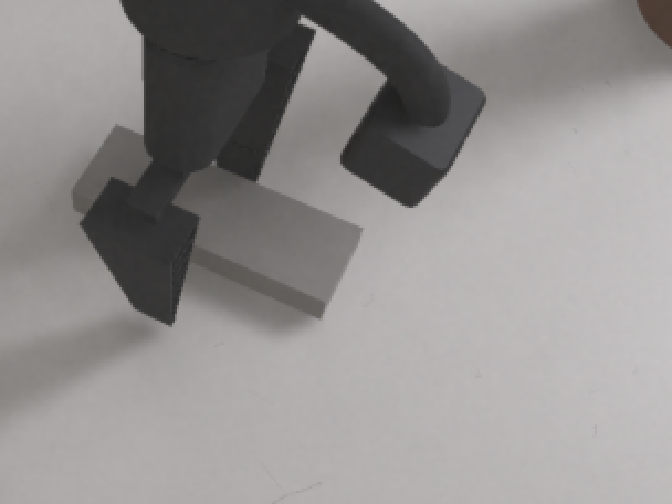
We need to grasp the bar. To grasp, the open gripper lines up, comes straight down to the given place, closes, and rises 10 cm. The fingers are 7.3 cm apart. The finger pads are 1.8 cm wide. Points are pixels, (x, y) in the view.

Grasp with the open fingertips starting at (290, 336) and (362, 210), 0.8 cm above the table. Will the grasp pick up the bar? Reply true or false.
true
